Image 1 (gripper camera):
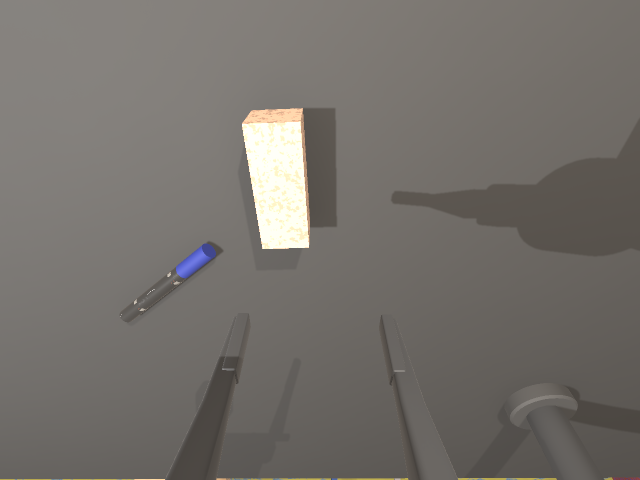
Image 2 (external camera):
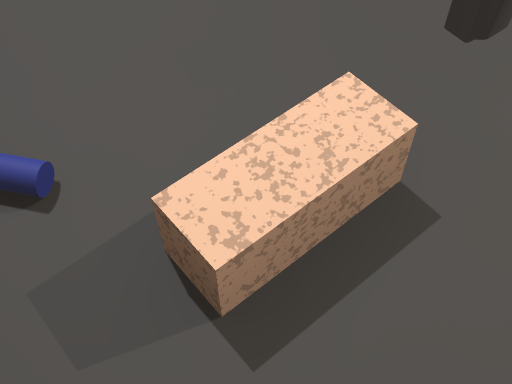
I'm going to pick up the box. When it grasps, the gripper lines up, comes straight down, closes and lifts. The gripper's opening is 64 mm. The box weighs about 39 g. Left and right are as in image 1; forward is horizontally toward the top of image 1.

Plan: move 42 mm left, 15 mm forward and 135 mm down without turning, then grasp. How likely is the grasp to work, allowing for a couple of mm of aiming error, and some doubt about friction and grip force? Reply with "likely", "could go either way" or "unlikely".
could go either way
